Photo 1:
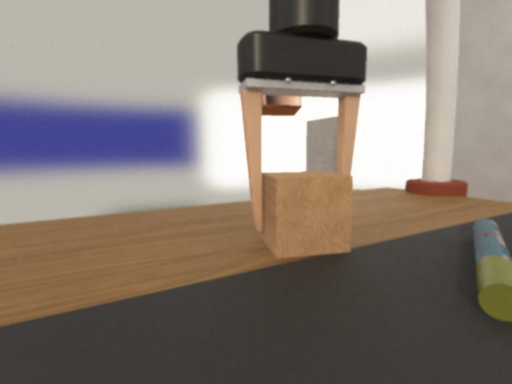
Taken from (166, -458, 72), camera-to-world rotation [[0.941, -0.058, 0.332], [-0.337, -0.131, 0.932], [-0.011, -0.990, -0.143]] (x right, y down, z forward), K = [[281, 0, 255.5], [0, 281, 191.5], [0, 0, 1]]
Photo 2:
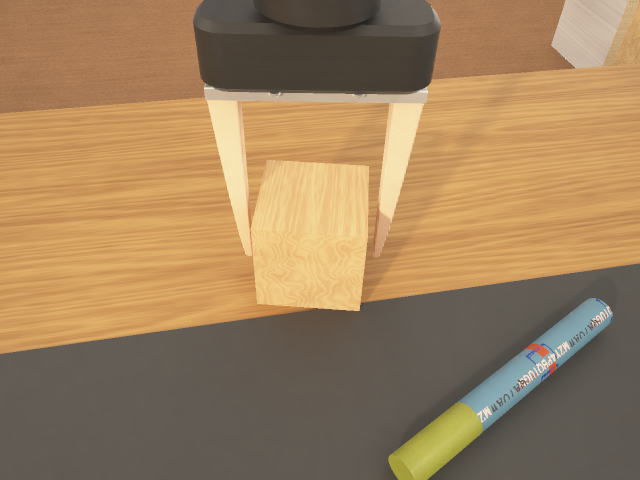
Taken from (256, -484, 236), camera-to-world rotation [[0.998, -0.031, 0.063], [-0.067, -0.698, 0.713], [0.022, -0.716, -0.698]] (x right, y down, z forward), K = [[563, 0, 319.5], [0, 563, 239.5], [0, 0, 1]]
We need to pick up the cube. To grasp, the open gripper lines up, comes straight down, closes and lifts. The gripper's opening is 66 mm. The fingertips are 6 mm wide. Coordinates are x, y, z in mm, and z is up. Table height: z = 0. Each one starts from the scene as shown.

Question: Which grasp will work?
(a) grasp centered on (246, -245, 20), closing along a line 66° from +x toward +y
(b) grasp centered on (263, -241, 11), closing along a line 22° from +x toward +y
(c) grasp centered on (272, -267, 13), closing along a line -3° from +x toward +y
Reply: (c)

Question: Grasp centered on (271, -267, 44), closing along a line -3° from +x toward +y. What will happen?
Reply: It's held firmly, and lifts cleanly.

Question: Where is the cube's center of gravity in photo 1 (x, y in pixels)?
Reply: (300, 209)

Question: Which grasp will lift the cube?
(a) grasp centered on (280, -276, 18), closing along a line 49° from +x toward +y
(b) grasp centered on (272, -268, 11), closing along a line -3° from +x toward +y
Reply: (b)

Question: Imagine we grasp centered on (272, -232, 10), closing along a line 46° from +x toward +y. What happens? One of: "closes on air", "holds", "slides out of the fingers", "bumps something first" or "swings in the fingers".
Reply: bumps something first

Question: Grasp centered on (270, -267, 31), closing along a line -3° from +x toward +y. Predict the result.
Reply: It's held firmly, and lifts cleanly.
